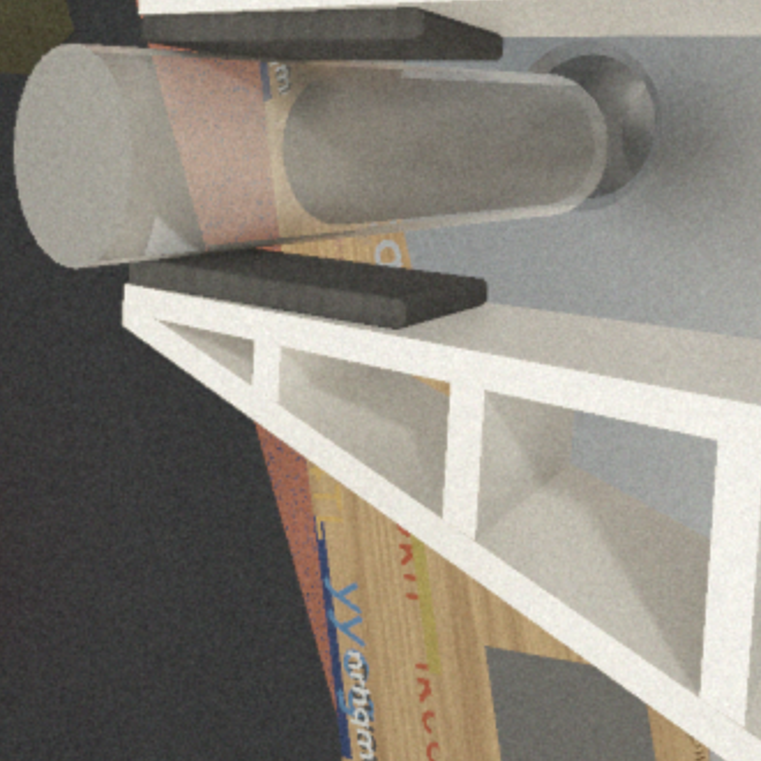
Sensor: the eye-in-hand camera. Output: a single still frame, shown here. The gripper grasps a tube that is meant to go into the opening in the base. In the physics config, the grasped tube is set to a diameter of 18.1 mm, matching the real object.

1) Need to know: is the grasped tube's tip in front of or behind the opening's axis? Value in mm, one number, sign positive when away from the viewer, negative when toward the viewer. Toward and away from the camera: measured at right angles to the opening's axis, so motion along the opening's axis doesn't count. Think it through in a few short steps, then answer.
Tip at (547, 144), opening at (579, 125)
Gap along the axis ≈ 14.5 mm
Pushed straight in, it lands at (604, 148)
Its miss has a component of 27.4 px toward the viewer
Scale that way ≈ 6.52 px/mm
Offset = 27.4 / 6.52 = 4.2 mm
=> -4.2
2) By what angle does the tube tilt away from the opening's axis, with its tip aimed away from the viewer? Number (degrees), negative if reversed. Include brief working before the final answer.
Tip at (547, 144)
50 mm back along its center line: (256, 151)
If it were straight, that would be at (257, 125)
The difference has a component of 0.2 px away from the viewer
At about 7.08 px/mm, that's 0.2 / 7.08 = 0.0 mm
Its tail end leans asin(0.0 / 50) = 0° that way
=> 0
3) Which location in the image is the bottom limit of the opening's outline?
(572, 197)
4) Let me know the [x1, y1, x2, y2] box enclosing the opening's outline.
[517, 53, 648, 198]
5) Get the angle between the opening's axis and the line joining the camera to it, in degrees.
30
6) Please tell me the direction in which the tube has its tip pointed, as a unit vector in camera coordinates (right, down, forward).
[0.73, -0.03, 0.68]
